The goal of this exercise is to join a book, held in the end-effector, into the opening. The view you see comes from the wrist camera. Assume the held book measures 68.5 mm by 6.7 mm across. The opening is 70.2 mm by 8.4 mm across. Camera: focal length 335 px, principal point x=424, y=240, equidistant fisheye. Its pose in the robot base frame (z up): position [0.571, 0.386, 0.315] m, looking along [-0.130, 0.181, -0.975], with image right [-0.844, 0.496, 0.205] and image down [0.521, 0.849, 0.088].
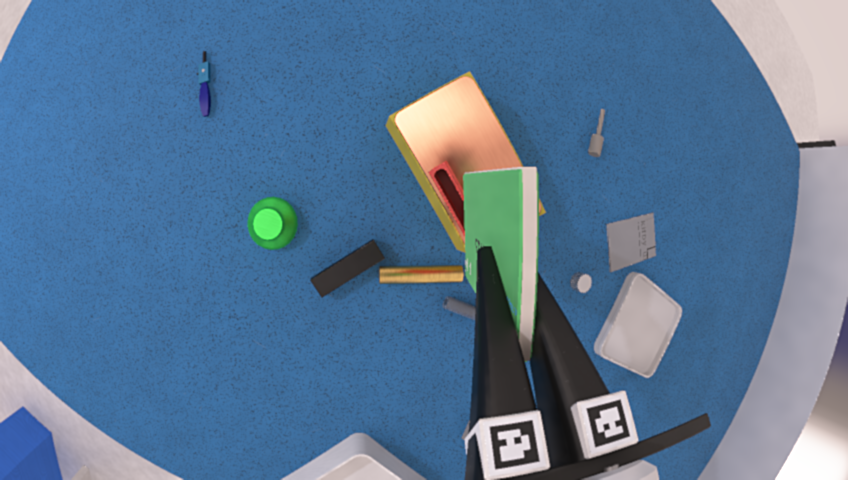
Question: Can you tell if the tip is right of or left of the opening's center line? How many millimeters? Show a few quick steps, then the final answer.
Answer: Tip at x=469, y=226, opening at x=464, y=217
Gap along the axis ≈ 5.7 mm
Pushed straight in, it lands at x=469, y=225
Its miss has a component of 4.6 px right
Scale that way ≈ 1.53 px/mm
Offset = 4.6 / 1.53 = 3.0 mm
Answer: right, 3.0 mm
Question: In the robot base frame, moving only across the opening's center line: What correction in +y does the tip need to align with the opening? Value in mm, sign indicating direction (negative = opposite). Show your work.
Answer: Move right ≈ -3.0 mm, along [-0.82, 0.50, 0.28]
Move down in the image ≈ -4.9 mm, along [0.47, 0.87, -0.16]
y: -3.0 × 0.5 + -4.9 × 0.87 = -5.8 mm
Answer: -5.8
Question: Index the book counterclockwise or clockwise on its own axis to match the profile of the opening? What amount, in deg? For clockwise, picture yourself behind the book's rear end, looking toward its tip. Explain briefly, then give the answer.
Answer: Across its tip, its midline runs from x=468, y=174 to x=470, y=277
Matched to the opening, that would run from x=444, y=180 to x=493, y=270
So it's rolled about 27° clockwise
Answer: counterclockwise, 27 degrees
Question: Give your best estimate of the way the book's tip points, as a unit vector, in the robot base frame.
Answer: [-0.18, 0.00, -0.98]
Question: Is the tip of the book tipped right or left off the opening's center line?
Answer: left
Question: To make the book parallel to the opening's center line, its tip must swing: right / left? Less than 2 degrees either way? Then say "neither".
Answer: right
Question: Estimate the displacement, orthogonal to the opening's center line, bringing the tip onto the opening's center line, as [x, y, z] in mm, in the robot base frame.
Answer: [0.2, -5.7, -0.1]
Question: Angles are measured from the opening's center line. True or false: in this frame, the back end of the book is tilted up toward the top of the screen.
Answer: True
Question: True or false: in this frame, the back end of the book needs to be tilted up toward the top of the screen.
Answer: False
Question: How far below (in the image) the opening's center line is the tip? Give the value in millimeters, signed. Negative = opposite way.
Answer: 4.9
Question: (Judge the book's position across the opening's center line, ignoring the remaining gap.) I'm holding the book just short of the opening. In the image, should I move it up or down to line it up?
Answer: up
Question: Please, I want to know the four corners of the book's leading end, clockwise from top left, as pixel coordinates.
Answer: x=463, y=174, x=472, y=174, x=474, y=277, x=466, y=277
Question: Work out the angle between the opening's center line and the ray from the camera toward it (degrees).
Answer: 11 degrees
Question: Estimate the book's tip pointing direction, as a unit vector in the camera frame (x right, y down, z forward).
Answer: [-0.05, -0.18, 0.98]
